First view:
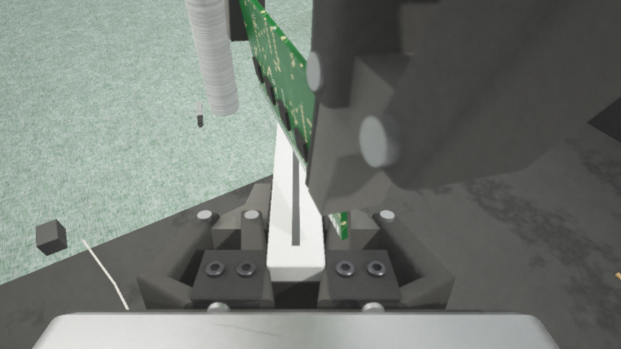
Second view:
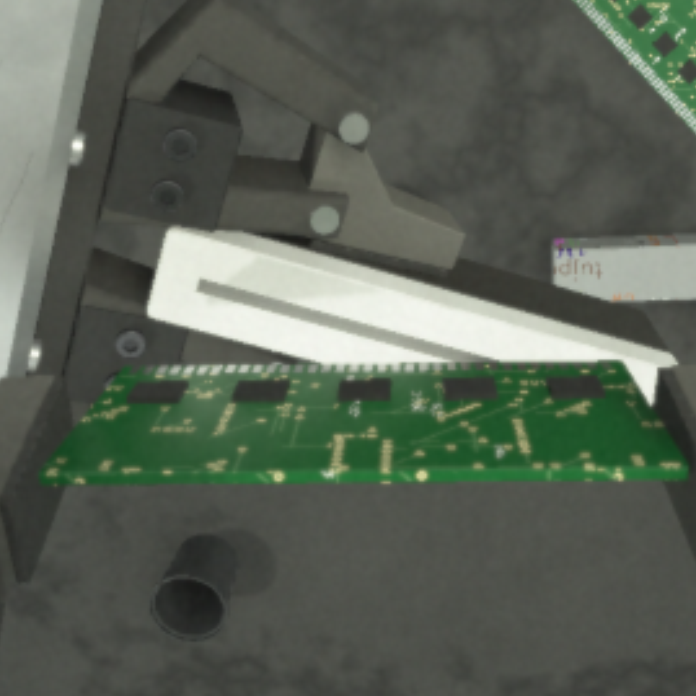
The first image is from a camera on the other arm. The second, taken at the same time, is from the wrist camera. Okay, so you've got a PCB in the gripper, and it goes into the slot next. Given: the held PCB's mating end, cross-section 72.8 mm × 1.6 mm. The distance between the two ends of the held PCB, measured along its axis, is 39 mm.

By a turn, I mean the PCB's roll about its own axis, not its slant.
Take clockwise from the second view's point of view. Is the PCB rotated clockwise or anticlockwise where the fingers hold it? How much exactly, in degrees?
1° anticlockwise
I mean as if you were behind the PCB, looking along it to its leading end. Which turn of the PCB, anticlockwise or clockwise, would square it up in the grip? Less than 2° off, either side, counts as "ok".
ok
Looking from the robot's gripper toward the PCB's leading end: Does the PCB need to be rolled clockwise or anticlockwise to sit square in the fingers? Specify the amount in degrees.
1° clockwise
